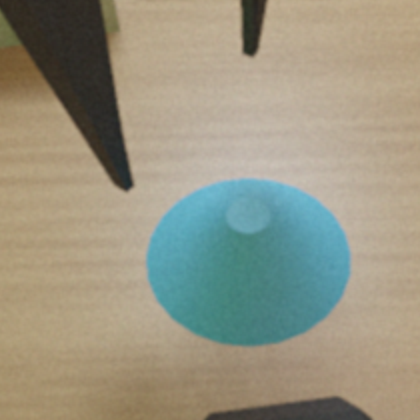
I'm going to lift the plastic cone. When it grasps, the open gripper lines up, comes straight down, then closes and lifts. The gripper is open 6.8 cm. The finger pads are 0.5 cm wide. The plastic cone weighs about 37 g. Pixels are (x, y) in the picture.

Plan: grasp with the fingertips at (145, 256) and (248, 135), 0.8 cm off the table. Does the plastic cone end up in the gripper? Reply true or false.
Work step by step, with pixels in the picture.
Way in: clear.
The fingers overlap it by 0.1 cm from their tips.
They only catch its edge, so the first finger pushes it aside.
Answer: false
